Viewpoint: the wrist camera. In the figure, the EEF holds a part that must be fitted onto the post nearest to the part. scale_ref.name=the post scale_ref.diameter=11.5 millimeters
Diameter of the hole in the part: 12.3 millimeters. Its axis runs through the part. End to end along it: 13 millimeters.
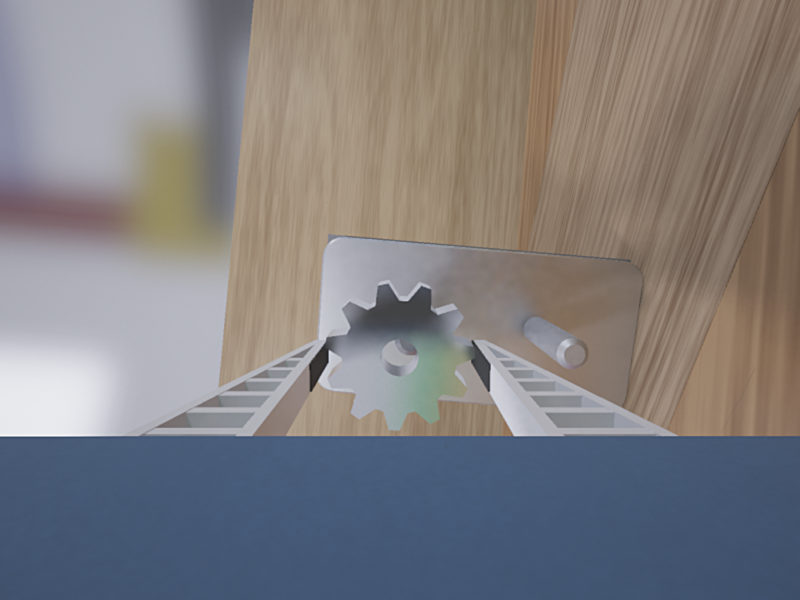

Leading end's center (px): (399, 348)
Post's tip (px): (410, 341)
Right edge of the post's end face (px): (421, 341)
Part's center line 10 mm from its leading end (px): (399, 355)
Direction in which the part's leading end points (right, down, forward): [0.00, -0.12, 0.99]
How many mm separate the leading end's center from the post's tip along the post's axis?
Can't tell exactly from nearly end-on: probably 0 to 16 mm. A look from the side would settle it.
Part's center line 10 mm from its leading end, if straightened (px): (399, 355)
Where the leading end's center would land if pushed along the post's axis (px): (399, 347)
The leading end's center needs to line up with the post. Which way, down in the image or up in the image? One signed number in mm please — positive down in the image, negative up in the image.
-2.5
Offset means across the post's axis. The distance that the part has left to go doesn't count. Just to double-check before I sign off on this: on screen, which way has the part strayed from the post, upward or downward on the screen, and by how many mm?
Downward, 2.5 mm
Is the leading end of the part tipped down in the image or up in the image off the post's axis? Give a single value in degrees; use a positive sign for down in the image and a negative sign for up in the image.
0
